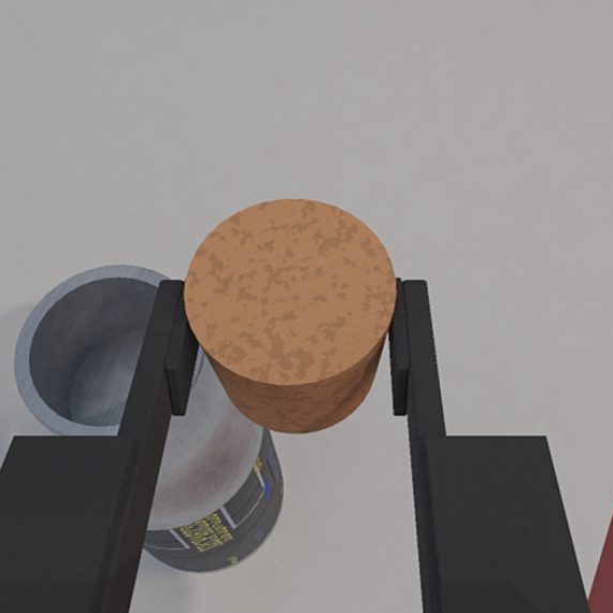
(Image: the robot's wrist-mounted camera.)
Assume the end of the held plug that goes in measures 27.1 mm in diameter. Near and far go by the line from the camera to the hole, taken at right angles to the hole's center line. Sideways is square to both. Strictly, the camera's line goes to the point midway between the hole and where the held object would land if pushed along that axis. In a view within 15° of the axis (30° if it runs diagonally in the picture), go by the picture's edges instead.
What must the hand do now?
Tilt the held plug's rear end 2 degrees toward the camera, pivoting on its bottom. Move the held plug 27.6 mm left and 18.9 mm away from the camera. Then push it straight in.
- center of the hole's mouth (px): (109, 349)
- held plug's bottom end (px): (298, 358)
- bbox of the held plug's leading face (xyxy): [219, 289, 377, 434]
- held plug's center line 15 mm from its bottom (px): (293, 316)
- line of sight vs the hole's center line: 26 degrees
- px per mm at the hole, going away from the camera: 5.2
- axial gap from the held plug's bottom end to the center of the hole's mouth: 9.0 mm
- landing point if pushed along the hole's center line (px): (301, 377)
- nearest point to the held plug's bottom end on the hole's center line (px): (95, 328)
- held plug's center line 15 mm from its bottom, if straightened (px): (292, 321)
